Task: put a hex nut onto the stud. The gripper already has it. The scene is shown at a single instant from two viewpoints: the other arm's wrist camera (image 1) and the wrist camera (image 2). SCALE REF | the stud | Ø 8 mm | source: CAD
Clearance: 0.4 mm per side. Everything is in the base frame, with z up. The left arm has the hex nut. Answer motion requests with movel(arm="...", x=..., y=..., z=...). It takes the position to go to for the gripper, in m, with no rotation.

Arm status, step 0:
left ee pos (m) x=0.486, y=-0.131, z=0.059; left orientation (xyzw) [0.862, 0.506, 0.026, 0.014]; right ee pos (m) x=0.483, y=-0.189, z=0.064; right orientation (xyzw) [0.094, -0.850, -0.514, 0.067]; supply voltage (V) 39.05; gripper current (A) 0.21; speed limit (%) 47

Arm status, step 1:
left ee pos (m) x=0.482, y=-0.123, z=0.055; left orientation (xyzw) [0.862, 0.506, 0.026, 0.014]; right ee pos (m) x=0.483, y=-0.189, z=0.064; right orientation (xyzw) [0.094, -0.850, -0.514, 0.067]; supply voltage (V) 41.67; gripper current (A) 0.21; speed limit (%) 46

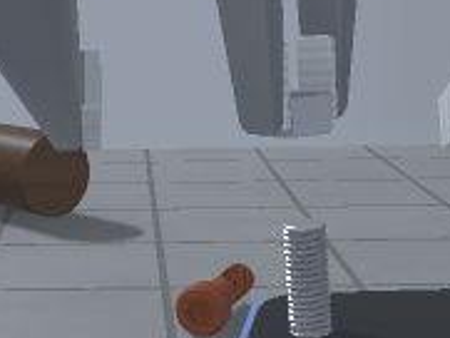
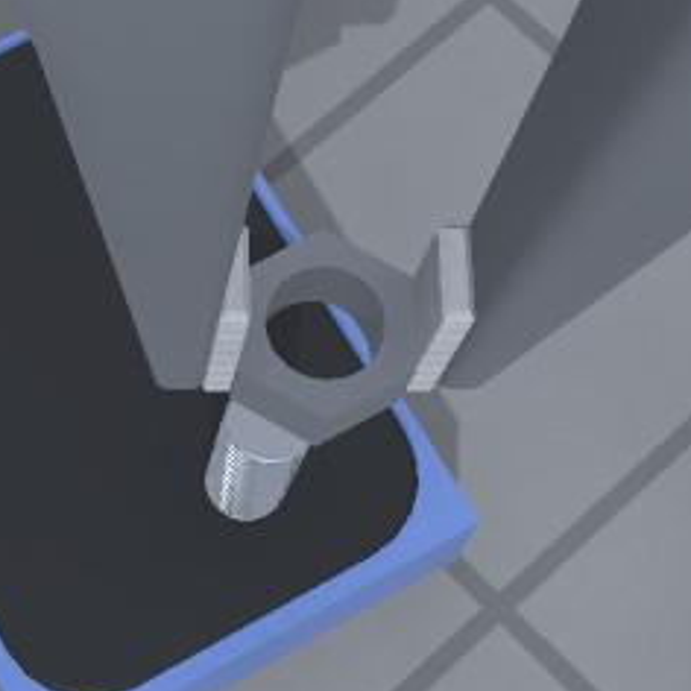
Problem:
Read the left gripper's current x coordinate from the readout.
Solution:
0.482
